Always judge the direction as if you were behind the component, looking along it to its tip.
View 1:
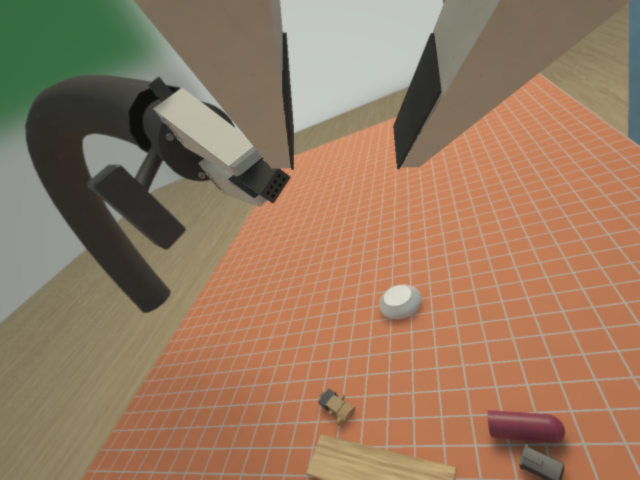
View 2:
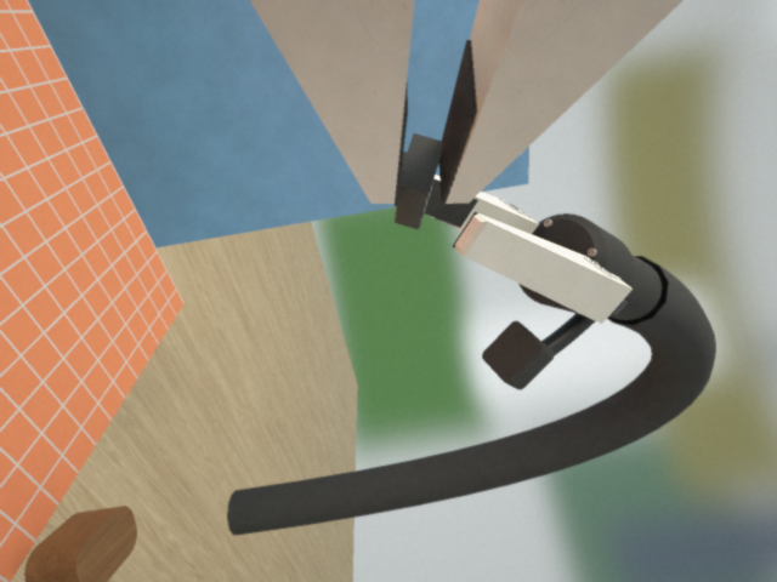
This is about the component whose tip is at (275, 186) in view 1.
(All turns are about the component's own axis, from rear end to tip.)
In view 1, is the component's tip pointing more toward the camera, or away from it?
toward
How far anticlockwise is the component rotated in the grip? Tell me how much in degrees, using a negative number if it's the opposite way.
-18
